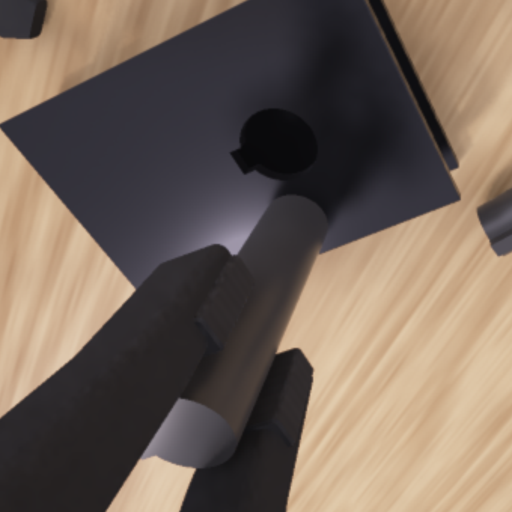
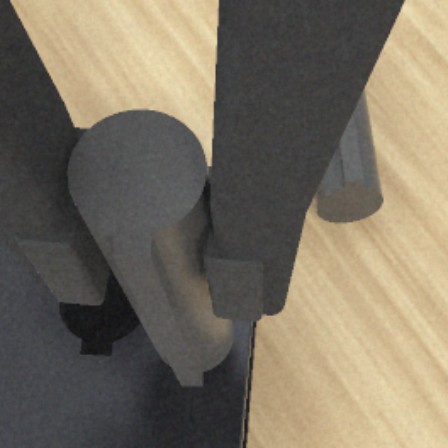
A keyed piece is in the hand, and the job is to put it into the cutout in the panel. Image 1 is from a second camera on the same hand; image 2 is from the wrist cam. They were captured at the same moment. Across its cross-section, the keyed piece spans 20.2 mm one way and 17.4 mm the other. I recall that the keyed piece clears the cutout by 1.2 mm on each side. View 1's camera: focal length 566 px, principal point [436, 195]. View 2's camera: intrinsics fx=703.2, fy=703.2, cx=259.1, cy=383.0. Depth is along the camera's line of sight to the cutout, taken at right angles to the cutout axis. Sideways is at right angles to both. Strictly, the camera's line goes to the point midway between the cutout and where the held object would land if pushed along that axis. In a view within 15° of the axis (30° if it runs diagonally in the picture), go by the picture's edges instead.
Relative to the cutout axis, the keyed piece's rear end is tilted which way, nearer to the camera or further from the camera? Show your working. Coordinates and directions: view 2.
If it were straight, the keyed piece would be seen about 21° from end-on
It's seen about 19° from end-on
Its rear end leans 21 - 19 = 2° nearer to the camera, so its tip points further from the camera
Final answer: nearer

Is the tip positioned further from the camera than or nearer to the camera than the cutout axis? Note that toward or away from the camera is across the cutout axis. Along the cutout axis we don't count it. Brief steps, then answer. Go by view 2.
View 2: tip at [193, 334], cutout at [103, 301]
View 1: tip at [296, 223], cutout at [278, 145]
Let g be the gap along the axis, d the offset away from view 2's camera, and s the offset to the right in view 2
s ≈ 15.2 mm
In view 2 it looks -15.3 mm out along the axis: 0.45 g + 0.89 d - 0.09 s = -15.3
In view 1 it looks 15.0 mm out along the axis: 0.46 g - 0.89 d = 15.0
Solving: g = 1.2 mm, d = -16.2 mm
Final answer: nearer

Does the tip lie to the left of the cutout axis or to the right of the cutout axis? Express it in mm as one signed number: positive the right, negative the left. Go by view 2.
15.2

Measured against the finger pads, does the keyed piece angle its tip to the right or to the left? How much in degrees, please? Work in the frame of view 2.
0°

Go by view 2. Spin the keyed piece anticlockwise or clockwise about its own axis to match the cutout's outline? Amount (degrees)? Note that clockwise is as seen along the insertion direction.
clockwise, 3°

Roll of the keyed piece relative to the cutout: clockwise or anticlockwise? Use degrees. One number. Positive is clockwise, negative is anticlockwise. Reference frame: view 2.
-3
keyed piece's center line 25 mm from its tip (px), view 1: [266, 279]
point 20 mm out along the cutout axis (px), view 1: [255, 179]
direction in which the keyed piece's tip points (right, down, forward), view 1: [0.06, -0.48, 0.88]
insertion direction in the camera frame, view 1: [0.01, -0.46, 0.89]
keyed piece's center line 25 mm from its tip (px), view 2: [179, 293]
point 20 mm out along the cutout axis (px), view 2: [80, 261]
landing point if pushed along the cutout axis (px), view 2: [194, 336]
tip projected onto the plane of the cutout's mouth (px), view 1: [297, 220]
